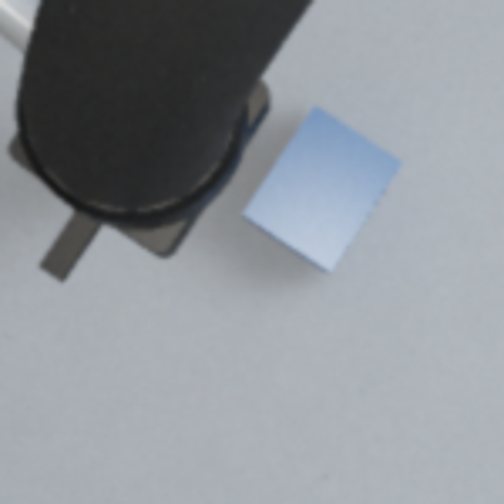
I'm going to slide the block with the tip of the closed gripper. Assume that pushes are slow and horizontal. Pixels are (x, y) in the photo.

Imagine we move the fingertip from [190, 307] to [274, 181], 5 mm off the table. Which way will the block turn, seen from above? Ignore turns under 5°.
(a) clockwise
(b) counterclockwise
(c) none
a

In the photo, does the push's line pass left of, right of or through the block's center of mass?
Left of it

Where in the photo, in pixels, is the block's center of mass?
[322, 190]

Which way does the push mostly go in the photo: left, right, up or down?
up
